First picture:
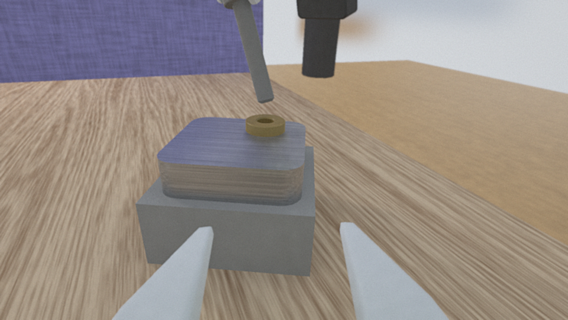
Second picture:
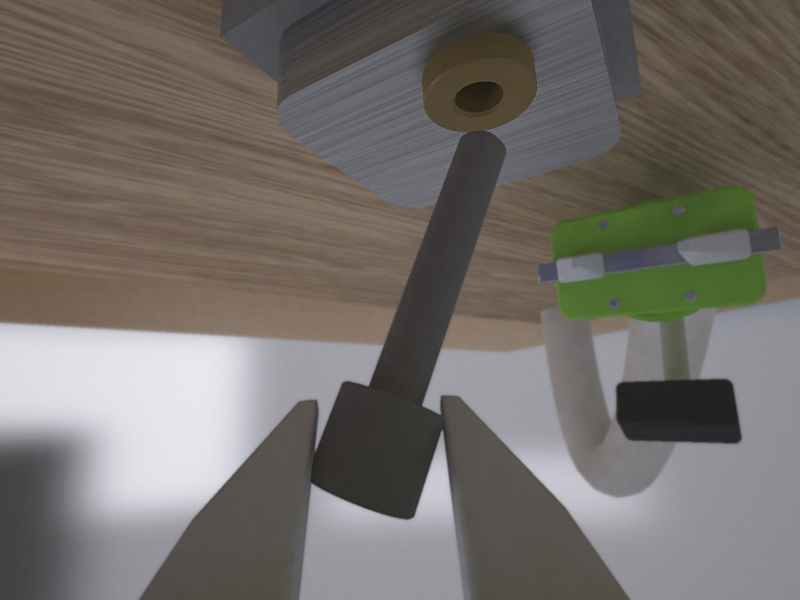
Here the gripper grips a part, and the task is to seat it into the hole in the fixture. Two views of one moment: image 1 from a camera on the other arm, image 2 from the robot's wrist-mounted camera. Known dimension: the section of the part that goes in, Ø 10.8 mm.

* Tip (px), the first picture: [266, 102]
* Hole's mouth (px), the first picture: [265, 120]
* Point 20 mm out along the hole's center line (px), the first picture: [265, 89]
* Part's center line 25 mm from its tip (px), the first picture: [256, 62]
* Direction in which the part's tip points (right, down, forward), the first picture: [0.25, 0.95, 0.19]
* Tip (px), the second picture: [484, 141]
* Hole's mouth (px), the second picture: [479, 100]
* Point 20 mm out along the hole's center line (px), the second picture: [486, 179]
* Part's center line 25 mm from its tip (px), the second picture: [450, 239]
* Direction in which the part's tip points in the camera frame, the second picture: [0.34, -0.90, 0.27]
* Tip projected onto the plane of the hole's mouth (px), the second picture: [480, 97]
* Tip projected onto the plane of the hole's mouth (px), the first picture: [266, 119]
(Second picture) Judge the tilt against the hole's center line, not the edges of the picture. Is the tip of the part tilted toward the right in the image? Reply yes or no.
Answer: yes
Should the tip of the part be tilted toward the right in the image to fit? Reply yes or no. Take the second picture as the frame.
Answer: no
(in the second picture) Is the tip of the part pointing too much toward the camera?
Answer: No
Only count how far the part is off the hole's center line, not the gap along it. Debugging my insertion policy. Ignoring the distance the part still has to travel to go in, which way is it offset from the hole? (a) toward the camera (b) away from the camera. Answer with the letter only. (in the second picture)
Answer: a
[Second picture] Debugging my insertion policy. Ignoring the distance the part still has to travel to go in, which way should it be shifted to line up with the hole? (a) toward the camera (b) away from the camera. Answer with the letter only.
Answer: b
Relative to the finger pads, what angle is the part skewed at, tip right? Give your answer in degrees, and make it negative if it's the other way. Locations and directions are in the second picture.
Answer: 21.7
